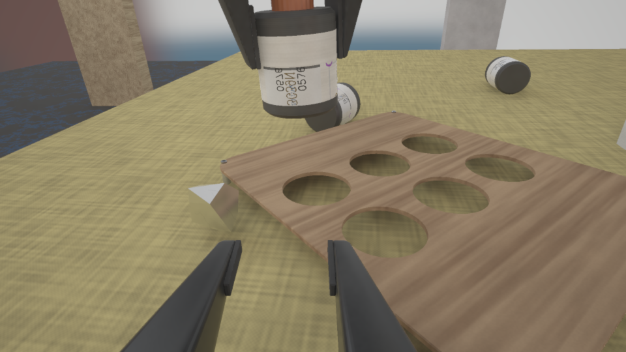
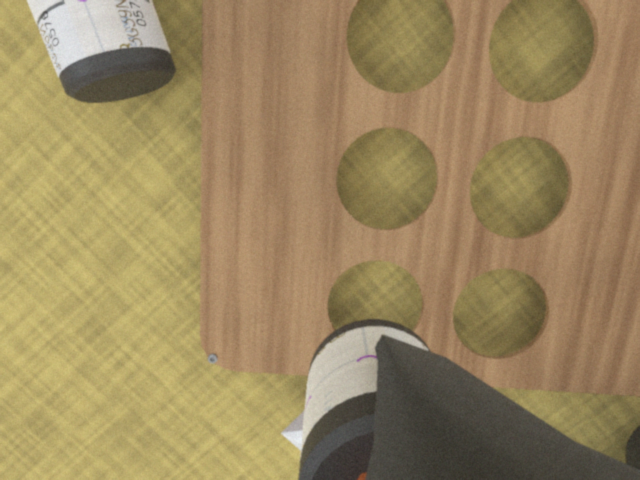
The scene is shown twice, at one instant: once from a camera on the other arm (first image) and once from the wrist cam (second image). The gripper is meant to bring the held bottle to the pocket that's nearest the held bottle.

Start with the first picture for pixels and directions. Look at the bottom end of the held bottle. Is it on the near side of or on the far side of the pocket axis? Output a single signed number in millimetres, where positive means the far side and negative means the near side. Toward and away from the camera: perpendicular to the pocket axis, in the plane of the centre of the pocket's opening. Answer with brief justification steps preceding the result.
The first picture: leading end at [300, 107], pocket at [316, 187]
The second picture: leading end at [371, 374], pocket at [375, 306]
Let g be the gap along the axis, d the offset away from the first picture's camera, and s the offset to the right in the first picture
s ≈ -6.8 mm
In the first picture it looks 39.5 mm out along the axis: 0.87 g + 0.49 d + 0.01 s = 39.5
In the second picture it looks 18.2 mm out along the axis: 0.38 g - 0.78 d - 0.5 s = 18.2
Solving: g = 44.1 mm, d = 2.5 mm
Answer: +2.5

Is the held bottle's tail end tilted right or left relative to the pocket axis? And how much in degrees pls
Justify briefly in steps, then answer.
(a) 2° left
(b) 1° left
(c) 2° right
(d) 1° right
Leading end at [300, 107]
30 mm back along its center line: [295, 43]
If it were straight, that would be at [298, 43]
The difference has a component of 2.3 px left
At about 2.2 px/mm, that's 2.3 / 2.2 = 1.0 mm
Its tail end leans asin(1.0 / 30) = 2° that way, so its leading end points right
Answer: a

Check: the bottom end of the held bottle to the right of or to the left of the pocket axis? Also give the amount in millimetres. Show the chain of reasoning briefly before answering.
Leading end at [300, 107], pocket at [316, 187]
Gap along the axis ≈ 44.1 mm
Pushed straight in, it lands at [304, 185]
Its miss has a component of 12.4 px left
Scale that way ≈ 1.81 px/mm
Offset = 12.4 / 1.81 = 6.9 mm
Answer: 6.9 mm left
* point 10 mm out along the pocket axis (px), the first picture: [316, 171]
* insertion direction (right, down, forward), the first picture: [0.03, 0.89, 0.46]
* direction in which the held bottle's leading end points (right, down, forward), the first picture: [0.06, 0.88, 0.47]
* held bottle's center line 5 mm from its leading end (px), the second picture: [373, 384]
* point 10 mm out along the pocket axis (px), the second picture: [378, 316]
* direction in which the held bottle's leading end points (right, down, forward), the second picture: [0.02, -0.23, 0.97]
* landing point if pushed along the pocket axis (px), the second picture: [359, 315]
